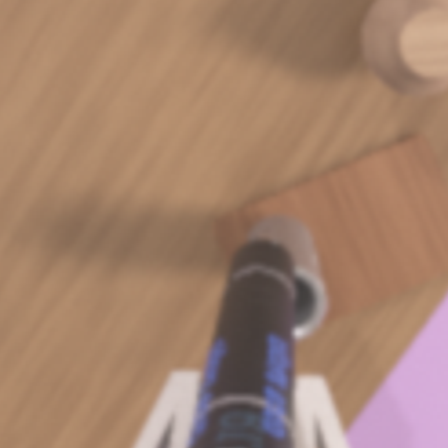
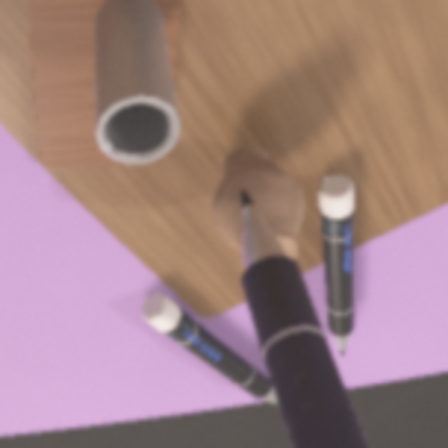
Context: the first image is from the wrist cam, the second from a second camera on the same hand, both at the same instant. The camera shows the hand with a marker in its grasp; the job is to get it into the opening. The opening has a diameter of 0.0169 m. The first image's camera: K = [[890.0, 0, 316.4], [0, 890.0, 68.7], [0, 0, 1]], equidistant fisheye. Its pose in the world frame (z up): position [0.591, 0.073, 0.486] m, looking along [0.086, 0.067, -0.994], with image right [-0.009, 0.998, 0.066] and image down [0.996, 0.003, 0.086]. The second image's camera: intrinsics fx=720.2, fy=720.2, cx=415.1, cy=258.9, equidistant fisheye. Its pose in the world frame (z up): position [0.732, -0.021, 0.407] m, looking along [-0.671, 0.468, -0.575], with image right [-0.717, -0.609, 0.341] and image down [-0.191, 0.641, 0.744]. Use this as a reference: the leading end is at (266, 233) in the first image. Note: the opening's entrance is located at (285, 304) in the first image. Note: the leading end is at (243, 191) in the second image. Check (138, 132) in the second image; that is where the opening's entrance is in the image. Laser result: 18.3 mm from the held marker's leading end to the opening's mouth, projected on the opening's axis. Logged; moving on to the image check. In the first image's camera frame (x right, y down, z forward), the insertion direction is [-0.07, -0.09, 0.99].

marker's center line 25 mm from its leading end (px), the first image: (263, 264)
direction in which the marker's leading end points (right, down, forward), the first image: [-0.02, -0.09, 1.00]
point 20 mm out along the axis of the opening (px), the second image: (144, 185)
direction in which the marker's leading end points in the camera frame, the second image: [-0.37, -0.72, 0.60]
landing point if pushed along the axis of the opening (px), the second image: (231, 144)
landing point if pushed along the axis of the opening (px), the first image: (265, 214)
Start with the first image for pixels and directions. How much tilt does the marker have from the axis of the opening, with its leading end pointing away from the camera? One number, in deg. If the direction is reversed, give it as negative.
0
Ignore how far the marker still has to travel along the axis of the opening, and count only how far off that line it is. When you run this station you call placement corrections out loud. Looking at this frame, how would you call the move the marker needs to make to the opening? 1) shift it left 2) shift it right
2
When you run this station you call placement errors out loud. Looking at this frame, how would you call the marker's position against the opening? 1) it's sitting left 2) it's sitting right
1
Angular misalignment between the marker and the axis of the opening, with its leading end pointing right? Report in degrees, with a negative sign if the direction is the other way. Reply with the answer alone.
2
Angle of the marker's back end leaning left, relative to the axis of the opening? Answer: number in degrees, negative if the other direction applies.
2
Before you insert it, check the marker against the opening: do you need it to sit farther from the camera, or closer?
Farther
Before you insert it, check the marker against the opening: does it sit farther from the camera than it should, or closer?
Closer
